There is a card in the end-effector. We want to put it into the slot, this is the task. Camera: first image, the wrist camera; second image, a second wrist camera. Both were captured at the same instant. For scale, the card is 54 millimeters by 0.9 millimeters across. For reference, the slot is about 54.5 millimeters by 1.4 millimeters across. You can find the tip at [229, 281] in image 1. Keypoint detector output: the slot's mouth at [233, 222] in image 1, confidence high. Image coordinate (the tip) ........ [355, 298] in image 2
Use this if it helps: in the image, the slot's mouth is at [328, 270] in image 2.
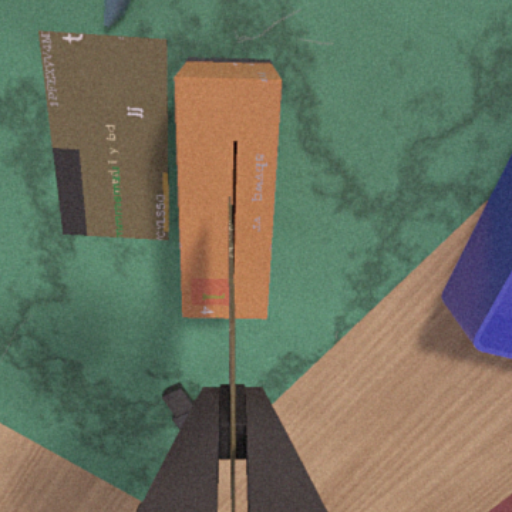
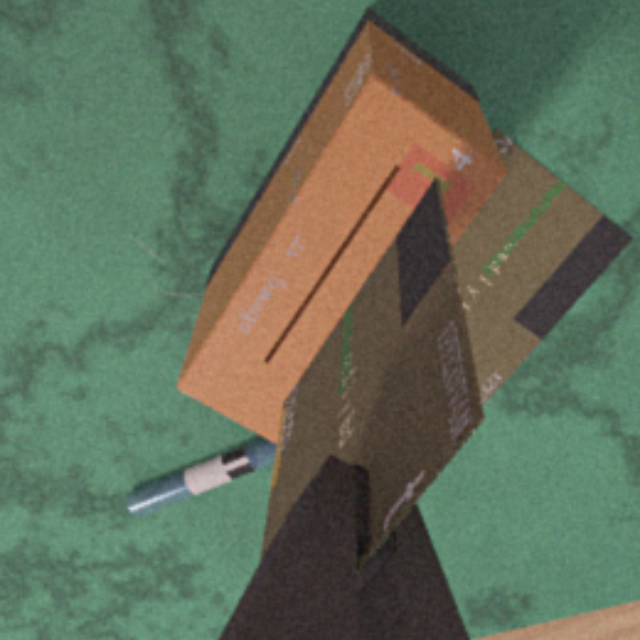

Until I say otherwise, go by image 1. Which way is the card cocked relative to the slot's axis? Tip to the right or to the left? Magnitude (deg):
Left, 1 degree
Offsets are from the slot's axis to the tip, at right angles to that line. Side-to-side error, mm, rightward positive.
-1 mm
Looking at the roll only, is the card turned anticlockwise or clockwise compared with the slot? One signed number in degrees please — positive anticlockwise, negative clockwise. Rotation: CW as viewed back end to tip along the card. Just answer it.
1
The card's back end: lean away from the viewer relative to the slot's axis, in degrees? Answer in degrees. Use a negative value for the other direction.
0
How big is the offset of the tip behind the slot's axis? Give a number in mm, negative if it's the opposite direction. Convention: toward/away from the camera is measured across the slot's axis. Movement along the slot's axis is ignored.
9
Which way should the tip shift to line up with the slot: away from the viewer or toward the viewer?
Toward
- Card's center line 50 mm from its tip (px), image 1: [231, 356]
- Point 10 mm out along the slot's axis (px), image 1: [233, 231]
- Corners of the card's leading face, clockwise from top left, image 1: [228, 201], [231, 201], [231, 350], [228, 350]
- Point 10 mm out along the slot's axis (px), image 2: [327, 287]
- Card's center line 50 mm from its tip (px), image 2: [351, 431]
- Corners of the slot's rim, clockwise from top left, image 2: [393, 167], [398, 171], [270, 361], [265, 358]
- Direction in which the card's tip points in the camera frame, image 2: [0.01, -0.59, 0.81]
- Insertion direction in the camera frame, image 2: [0.00, -0.59, 0.81]
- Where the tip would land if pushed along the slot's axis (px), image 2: [355, 238]
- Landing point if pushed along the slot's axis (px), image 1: [230, 247]
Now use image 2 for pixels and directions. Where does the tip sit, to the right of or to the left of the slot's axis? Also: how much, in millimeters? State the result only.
Right, 6 mm
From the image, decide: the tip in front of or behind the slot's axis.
In front
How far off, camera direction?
7 mm too close to the camera.
